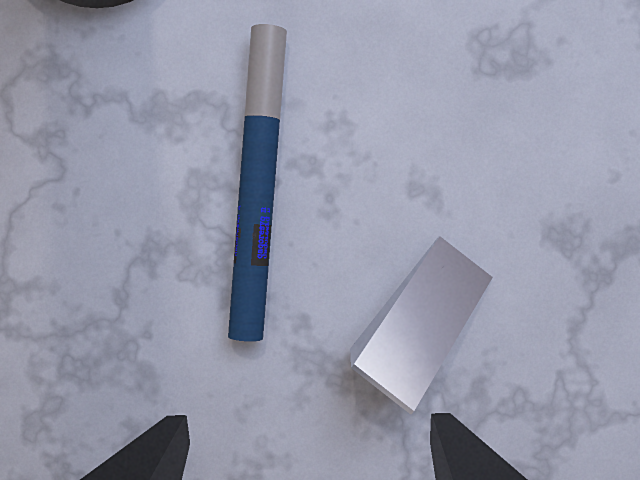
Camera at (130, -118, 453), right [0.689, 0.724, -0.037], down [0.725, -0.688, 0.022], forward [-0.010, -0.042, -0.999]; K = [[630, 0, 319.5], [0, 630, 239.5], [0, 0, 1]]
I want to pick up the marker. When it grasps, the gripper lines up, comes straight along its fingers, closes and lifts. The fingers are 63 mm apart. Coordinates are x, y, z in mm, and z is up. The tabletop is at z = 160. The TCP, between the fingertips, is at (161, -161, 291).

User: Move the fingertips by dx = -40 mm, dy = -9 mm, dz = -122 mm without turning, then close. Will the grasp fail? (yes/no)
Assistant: no
